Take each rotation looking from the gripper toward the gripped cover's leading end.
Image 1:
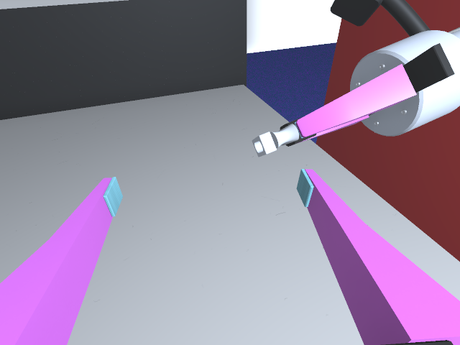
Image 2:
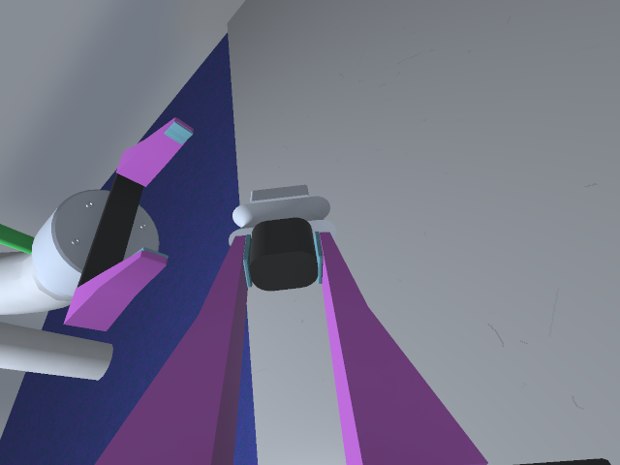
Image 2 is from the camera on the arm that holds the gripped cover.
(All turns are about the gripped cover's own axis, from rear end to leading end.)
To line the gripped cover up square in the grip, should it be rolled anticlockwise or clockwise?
clockwise

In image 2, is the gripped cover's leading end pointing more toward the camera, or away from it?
away
